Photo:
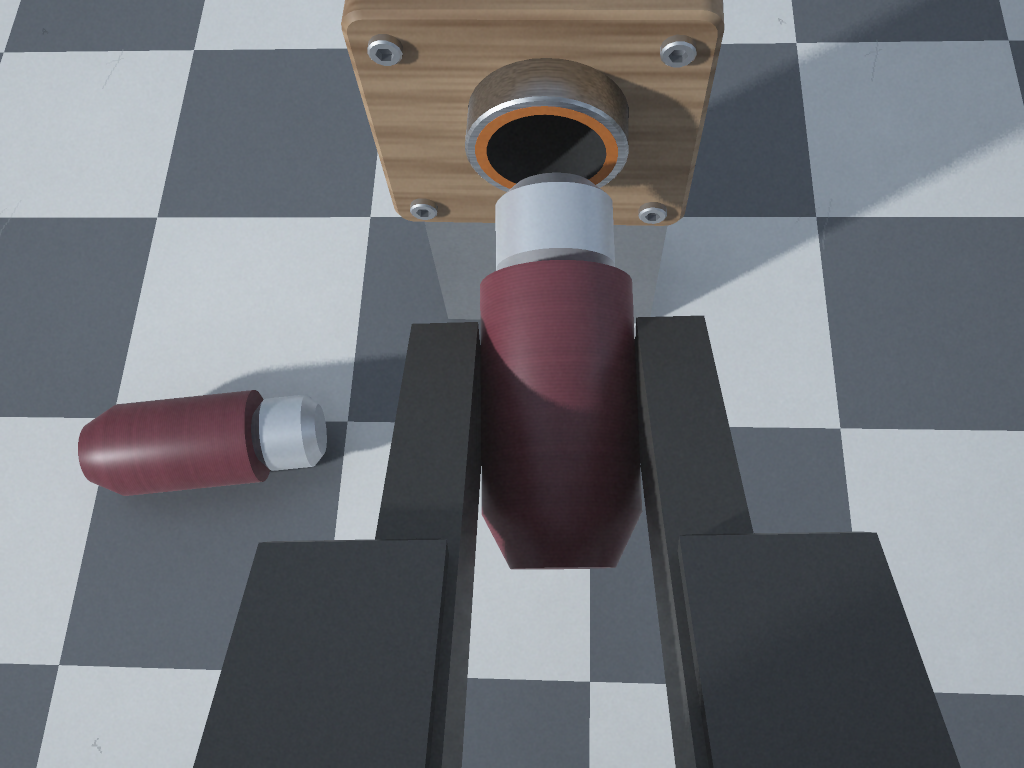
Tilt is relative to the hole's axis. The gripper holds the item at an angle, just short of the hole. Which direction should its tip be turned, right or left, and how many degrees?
Right, 4 degrees

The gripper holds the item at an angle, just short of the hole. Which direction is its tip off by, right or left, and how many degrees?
Left, 4 degrees

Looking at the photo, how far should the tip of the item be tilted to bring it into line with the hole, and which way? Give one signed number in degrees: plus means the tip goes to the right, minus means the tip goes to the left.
4°

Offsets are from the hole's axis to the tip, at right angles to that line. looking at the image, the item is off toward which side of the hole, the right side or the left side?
the right side

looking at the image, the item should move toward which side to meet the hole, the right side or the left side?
the left side

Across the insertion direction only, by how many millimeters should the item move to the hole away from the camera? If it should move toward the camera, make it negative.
-2.1 mm

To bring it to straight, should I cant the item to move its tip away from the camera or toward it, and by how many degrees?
Tip away from the camera, 11°

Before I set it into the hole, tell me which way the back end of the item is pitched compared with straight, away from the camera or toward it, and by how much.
Away from the camera by 11°
